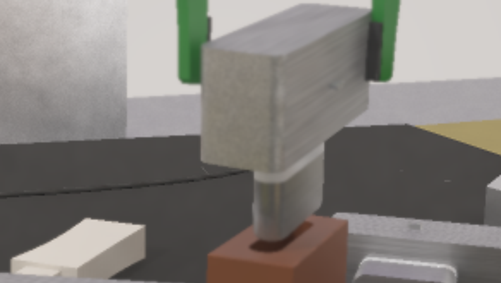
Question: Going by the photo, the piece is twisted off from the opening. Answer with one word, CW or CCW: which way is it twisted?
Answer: CW

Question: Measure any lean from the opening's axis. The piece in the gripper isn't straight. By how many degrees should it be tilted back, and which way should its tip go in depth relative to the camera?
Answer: 6°, tip toward the camera

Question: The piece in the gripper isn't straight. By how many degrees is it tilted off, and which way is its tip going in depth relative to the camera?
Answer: 6°, tip away from the camera

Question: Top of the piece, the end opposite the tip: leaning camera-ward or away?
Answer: Camera-ward

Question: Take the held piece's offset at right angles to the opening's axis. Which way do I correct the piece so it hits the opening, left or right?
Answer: left

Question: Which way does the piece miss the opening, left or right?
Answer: right

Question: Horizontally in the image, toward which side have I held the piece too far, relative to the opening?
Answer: The right.

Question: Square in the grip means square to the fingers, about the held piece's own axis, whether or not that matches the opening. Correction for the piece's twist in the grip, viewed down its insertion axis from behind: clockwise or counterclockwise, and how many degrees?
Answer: Clockwise 27°

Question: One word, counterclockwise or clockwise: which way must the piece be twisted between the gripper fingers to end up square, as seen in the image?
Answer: clockwise
